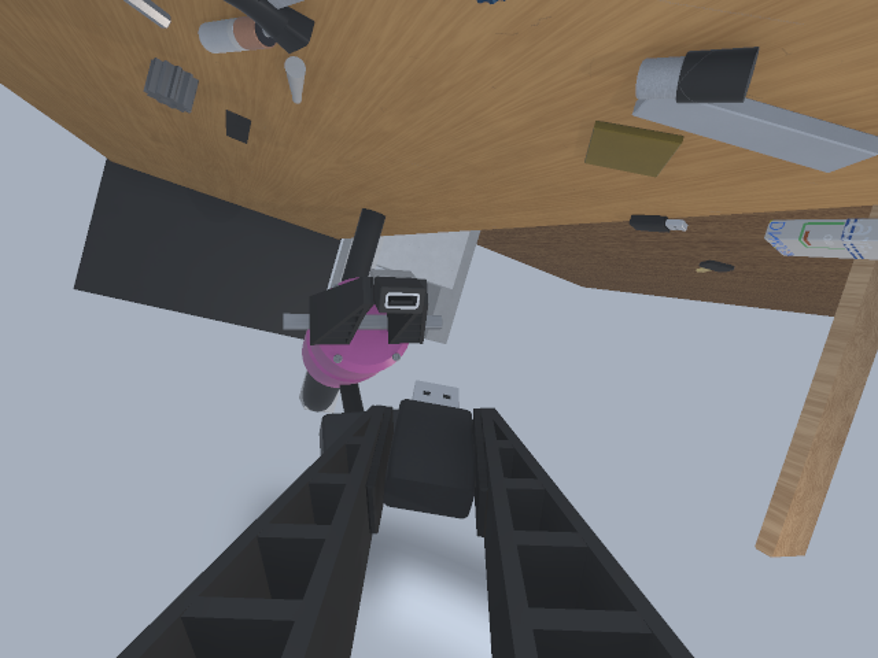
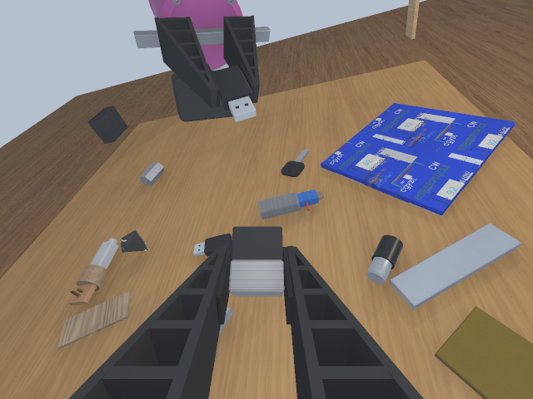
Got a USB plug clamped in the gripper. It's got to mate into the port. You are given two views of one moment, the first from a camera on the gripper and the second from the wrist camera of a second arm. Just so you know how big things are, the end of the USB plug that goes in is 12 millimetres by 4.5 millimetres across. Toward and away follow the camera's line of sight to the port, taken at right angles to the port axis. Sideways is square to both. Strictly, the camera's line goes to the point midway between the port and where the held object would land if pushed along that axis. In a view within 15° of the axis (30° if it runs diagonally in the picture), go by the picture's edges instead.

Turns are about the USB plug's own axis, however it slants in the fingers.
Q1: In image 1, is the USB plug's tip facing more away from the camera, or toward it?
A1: Away

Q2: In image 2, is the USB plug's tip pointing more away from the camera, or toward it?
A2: Toward

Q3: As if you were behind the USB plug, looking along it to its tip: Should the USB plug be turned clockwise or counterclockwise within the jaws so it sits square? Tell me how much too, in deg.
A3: Counterclockwise, 11°
